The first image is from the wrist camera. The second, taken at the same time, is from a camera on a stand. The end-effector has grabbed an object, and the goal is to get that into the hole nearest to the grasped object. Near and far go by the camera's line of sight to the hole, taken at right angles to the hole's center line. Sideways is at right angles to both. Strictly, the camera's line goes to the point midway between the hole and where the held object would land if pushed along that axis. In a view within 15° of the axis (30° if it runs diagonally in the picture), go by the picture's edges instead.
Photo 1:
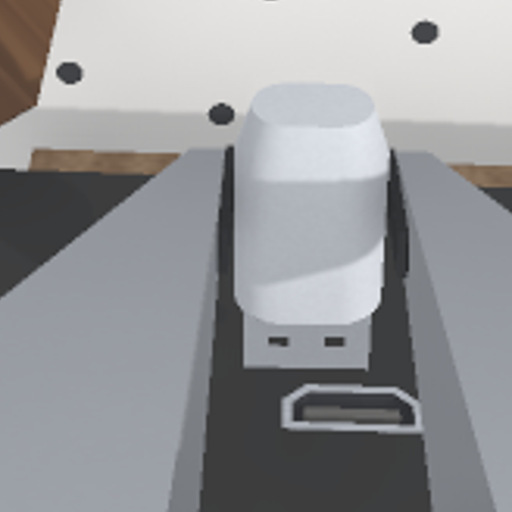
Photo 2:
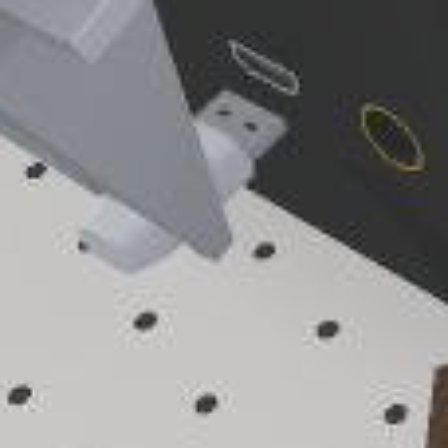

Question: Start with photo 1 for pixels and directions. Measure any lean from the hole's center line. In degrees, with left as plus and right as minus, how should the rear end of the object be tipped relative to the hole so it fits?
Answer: -2°

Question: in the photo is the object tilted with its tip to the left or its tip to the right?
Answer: right

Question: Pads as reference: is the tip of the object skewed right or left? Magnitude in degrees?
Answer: 0°

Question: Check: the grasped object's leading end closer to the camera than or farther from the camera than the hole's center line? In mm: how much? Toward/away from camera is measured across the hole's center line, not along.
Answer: 0.0 mm

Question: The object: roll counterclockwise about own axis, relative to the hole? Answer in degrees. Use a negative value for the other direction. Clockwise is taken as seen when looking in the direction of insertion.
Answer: 0

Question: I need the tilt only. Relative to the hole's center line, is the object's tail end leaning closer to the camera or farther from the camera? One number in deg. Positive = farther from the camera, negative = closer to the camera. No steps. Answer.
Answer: 0
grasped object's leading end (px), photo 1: [305, 355]
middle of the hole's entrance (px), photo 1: [352, 408]
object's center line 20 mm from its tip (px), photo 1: [309, 218]
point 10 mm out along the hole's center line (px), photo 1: [358, 345]
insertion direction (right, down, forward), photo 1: [-0.04, 0.86, 0.51]
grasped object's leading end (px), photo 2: [258, 112]
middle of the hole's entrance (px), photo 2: [265, 70]
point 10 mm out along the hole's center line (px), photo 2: [223, 105]
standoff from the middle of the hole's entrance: 7.7 mm
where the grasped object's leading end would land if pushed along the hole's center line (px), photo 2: [289, 85]
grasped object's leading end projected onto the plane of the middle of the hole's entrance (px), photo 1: [302, 402]

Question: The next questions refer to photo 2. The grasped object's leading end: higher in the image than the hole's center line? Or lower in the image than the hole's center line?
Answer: lower

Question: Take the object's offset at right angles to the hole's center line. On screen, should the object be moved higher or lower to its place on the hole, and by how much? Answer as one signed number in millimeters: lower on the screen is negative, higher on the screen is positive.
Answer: +4.7 mm

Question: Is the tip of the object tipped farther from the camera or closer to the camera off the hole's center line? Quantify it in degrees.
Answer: 1° farther
